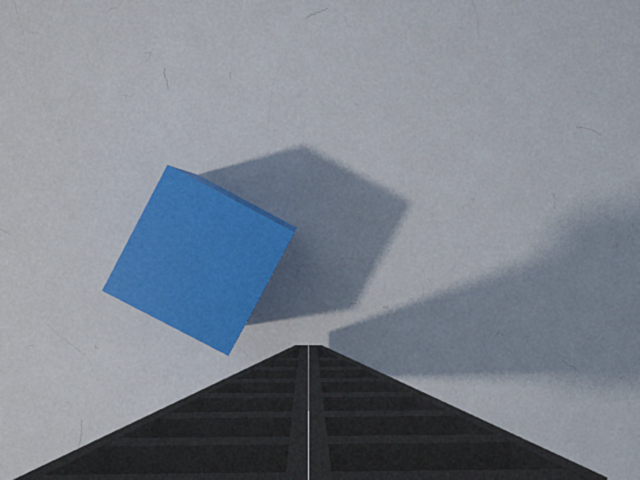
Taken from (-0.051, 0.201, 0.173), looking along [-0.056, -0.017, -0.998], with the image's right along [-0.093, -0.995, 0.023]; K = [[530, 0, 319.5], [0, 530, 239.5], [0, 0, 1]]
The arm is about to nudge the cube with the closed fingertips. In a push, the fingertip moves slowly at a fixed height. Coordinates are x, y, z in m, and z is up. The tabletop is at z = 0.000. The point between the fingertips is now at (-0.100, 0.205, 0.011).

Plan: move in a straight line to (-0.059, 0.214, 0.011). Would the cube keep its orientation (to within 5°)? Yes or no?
No

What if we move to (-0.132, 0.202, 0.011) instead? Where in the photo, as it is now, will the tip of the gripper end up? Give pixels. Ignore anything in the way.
(327, 467)

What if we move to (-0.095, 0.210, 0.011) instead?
(292, 353)

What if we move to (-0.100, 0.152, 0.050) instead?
(530, 394)
